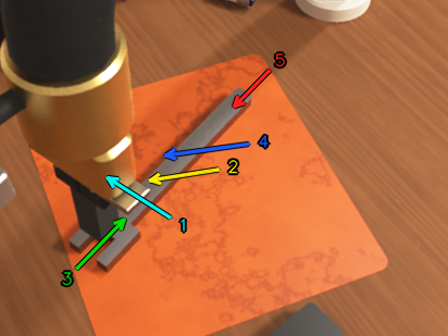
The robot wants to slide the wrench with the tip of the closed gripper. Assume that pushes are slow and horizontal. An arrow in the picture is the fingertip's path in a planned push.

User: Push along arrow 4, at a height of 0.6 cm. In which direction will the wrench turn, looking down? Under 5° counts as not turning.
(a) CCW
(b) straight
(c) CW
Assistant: a
